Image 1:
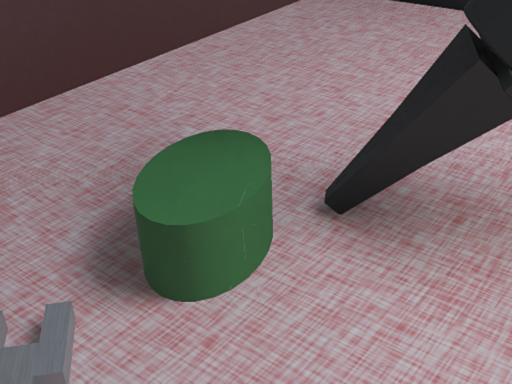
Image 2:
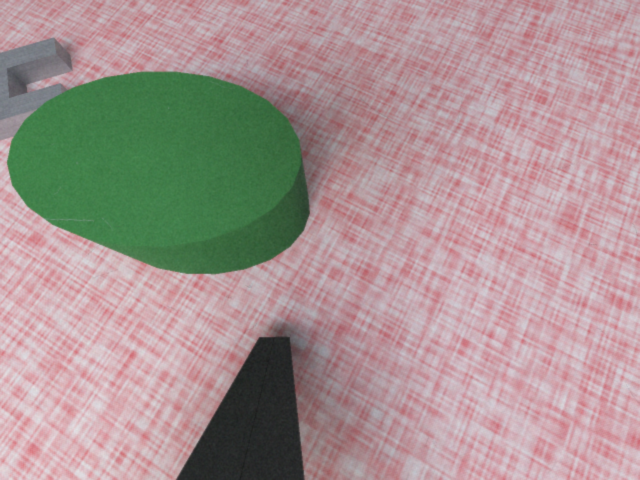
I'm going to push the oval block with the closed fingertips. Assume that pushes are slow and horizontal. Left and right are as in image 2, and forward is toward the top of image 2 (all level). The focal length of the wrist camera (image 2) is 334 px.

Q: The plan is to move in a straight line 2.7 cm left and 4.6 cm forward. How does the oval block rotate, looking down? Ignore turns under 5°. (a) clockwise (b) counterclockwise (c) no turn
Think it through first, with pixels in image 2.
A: The push goes from (276, 347) to (217, 232).
In image 2, it goes mostly up.
The center of mass is at (180, 181). Projected to the push's height, it's at (197, 198).
The push's line passes through the center of mass.
Pushing up, through the center of mass, slides it with almost no turn.
Answer: c

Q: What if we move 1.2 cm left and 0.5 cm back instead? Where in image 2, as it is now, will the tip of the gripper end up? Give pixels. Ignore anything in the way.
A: (242, 360)

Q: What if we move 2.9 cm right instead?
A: (353, 347)

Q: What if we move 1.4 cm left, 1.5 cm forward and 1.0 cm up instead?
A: (236, 305)
